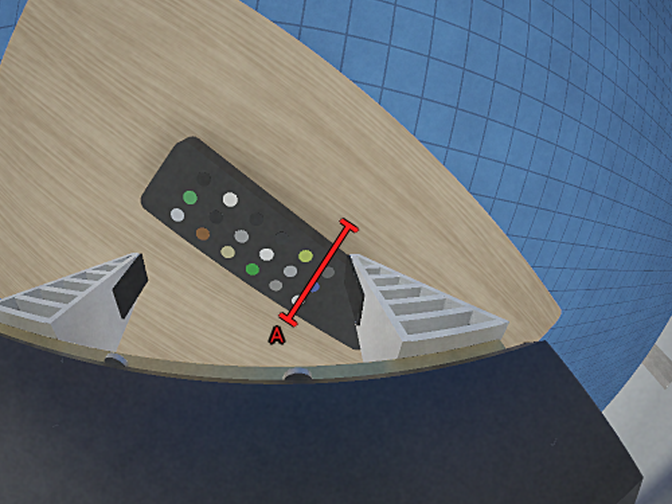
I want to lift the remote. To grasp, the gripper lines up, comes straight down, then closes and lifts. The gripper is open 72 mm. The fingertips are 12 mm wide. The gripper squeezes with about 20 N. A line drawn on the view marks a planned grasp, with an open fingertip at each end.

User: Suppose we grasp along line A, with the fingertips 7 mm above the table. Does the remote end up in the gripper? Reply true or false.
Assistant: true
